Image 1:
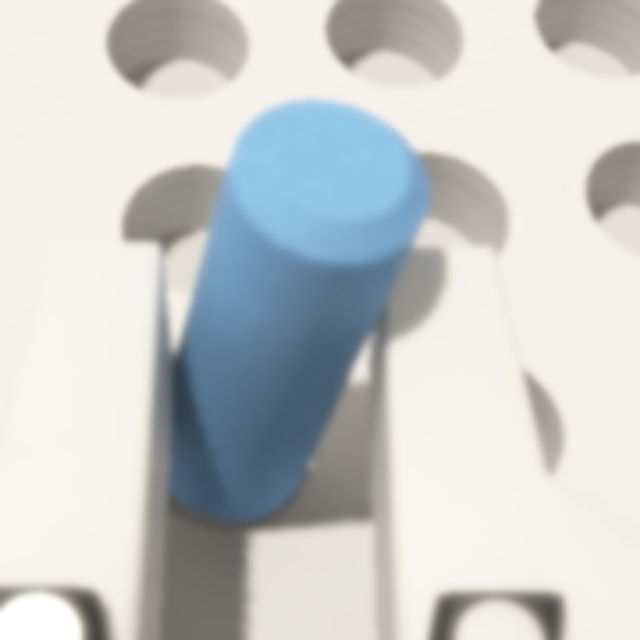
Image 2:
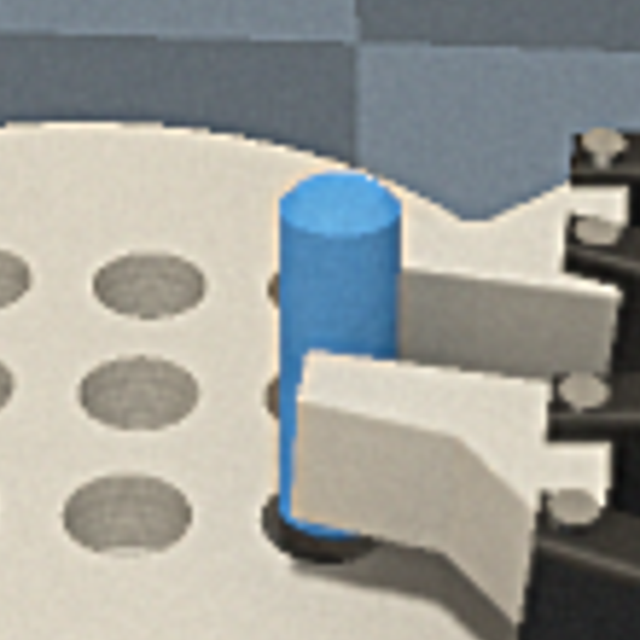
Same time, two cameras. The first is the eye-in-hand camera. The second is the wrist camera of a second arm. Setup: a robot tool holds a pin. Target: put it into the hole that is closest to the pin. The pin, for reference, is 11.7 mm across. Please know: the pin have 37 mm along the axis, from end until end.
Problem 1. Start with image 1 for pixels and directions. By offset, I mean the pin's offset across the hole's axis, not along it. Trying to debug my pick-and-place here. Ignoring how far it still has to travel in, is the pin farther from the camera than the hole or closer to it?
Closer
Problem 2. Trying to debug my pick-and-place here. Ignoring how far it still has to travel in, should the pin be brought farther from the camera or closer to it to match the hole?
Farther
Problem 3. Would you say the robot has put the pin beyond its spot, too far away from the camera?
No
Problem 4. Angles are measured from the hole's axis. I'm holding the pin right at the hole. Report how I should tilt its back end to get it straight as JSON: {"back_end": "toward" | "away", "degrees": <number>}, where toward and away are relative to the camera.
{"back_end": "toward", "degrees": 2.9}
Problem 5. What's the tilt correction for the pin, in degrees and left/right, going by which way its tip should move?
6.2° right
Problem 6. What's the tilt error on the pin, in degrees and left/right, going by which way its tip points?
6.2° left
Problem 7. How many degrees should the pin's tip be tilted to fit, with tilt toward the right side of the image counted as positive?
6.2°
